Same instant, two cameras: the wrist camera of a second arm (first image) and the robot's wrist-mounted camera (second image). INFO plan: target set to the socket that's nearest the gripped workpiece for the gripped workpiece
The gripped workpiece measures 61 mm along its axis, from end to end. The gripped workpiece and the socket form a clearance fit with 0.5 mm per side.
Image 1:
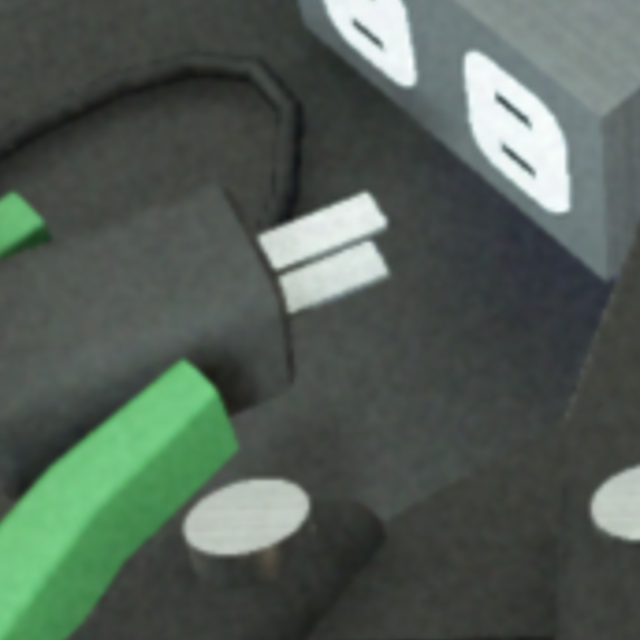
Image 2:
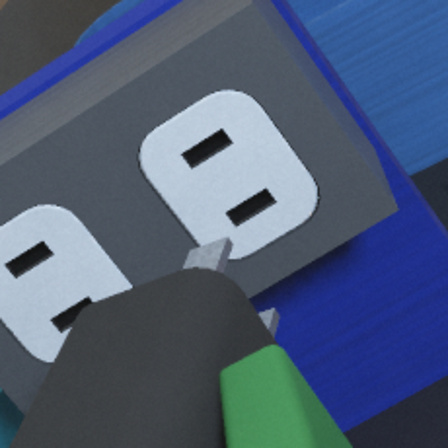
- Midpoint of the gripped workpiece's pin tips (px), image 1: (380, 234)
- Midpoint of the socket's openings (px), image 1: (515, 135)
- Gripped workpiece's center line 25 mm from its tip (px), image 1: (220, 299)
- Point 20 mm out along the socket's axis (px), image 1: (416, 212)
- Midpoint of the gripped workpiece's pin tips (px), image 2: (235, 281)
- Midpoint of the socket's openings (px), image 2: (229, 178)
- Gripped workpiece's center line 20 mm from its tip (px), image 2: (202, 381)
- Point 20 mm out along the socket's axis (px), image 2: (236, 243)
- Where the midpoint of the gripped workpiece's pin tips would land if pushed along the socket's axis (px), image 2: (226, 194)
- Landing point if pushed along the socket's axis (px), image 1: (507, 136)
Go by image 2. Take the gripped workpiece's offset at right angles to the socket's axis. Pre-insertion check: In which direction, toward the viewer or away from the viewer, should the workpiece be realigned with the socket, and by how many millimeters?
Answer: Toward the viewer, 2.7 mm
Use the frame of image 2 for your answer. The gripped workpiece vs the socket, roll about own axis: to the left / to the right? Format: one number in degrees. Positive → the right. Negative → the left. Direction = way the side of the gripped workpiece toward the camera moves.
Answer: 2.8
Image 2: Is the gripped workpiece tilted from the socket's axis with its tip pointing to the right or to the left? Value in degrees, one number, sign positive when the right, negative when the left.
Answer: 15.5
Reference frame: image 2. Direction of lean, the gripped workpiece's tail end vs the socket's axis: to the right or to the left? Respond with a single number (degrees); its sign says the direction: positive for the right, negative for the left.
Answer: -15.5
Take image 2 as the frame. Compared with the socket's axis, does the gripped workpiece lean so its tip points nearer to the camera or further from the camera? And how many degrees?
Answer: Nearer, 4.0°
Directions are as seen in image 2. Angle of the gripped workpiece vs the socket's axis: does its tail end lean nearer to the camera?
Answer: No
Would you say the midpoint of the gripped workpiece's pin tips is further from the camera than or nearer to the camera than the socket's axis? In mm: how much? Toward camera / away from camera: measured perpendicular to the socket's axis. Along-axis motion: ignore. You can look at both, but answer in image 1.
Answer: Further, 2.8 mm
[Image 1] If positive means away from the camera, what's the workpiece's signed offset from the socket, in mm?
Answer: +2.8 mm
